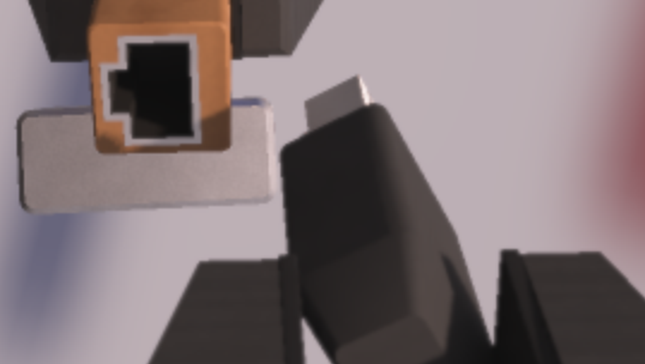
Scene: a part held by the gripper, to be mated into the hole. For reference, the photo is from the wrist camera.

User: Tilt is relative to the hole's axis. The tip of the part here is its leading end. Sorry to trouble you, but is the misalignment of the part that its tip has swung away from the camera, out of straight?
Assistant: Yes

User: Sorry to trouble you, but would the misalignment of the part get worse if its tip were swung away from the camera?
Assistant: Yes

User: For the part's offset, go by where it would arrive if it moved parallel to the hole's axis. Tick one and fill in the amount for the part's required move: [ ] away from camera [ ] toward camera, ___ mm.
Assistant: Toward camera, 2.5 mm

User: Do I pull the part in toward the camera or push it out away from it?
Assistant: Pull it in toward the camera, 2.5 mm.

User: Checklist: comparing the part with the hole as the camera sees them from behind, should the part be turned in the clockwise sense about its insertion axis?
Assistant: Yes

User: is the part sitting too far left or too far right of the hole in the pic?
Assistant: too far right
